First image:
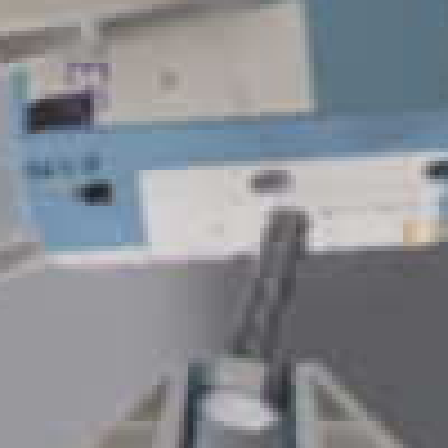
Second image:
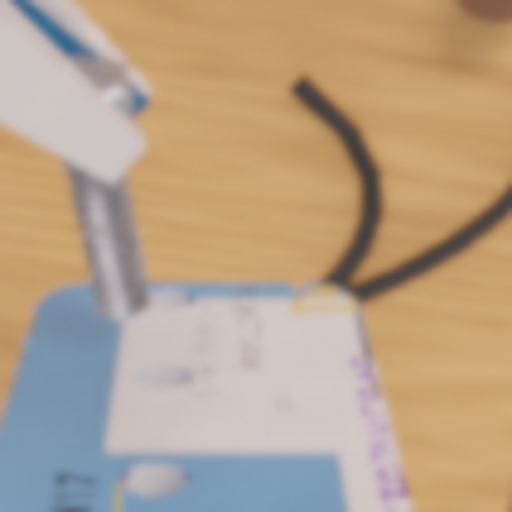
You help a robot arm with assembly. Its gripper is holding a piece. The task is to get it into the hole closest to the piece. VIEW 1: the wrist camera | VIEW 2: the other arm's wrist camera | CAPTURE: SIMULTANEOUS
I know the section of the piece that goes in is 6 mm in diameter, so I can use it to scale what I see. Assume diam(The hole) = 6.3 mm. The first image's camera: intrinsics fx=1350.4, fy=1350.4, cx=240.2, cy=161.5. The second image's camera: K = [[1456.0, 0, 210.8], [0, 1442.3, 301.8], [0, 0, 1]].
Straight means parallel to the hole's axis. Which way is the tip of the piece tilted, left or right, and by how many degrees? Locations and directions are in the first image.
Right, 17 degrees
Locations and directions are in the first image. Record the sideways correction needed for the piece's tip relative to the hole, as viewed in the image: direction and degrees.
Left, 17°
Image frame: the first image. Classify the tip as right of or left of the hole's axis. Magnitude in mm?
1.7 mm right
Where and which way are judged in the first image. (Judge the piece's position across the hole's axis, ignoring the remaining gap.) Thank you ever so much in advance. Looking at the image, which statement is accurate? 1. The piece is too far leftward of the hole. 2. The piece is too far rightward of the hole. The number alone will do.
2
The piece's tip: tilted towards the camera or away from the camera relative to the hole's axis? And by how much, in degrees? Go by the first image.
9° away
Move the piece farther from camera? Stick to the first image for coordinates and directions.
Yes
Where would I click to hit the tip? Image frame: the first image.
(289, 219)
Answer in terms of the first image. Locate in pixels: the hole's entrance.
(272, 181)
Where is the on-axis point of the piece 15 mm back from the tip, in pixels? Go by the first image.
(261, 318)
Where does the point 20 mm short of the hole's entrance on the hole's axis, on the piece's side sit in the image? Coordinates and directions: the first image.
(285, 321)
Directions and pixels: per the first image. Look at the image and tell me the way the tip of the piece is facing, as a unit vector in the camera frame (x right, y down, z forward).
[0.24, -0.77, 0.58]
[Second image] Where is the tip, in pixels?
(125, 304)
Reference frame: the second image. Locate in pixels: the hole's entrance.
(163, 376)
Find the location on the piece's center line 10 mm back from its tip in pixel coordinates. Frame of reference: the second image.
(108, 228)
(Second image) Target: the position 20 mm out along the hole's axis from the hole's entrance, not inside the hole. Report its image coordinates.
(161, 198)
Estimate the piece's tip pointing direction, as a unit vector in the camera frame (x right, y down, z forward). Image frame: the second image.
[0.13, 0.77, 0.63]
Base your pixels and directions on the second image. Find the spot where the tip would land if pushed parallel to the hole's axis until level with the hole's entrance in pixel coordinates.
(126, 371)
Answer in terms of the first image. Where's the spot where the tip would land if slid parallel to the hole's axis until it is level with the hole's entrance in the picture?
(284, 166)
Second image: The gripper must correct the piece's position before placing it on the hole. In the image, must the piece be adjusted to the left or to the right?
To the right
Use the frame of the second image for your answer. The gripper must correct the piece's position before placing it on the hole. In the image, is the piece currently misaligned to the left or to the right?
To the left
